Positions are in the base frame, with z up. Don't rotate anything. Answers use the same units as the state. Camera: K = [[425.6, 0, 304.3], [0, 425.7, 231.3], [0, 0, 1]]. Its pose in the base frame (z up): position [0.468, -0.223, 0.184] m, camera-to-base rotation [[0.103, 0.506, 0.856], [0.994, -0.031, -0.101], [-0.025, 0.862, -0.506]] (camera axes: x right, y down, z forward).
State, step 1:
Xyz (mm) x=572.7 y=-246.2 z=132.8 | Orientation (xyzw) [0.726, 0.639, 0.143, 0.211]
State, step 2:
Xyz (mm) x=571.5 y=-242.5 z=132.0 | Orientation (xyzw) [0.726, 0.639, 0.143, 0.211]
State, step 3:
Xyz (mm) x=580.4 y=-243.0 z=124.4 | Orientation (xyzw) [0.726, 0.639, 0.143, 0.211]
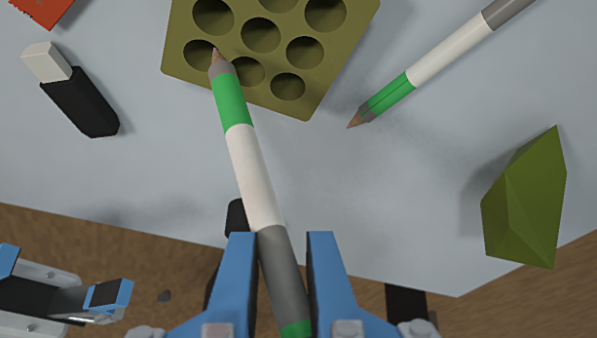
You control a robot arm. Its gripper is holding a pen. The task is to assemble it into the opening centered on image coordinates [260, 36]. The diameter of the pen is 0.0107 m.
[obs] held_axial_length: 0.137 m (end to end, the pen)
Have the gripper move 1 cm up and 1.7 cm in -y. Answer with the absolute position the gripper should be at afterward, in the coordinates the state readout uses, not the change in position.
x=580.4 y=-260.0 z=134.4
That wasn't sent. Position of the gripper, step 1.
x=572.7 y=-246.2 z=132.8
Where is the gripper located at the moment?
x=580.4 y=-243.0 z=124.4
